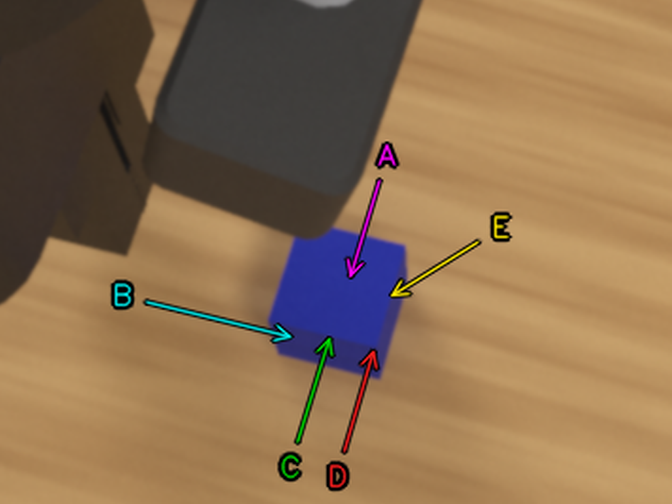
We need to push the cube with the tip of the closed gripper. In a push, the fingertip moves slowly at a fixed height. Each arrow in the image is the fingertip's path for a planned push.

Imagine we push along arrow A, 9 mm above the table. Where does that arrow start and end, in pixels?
From [379, 180] to [350, 275]

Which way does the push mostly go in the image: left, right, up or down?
down

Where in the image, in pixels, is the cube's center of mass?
[340, 301]

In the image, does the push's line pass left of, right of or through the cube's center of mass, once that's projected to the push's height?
Through it

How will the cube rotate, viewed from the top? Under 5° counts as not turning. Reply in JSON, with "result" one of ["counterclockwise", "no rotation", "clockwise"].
{"result": "no rotation"}
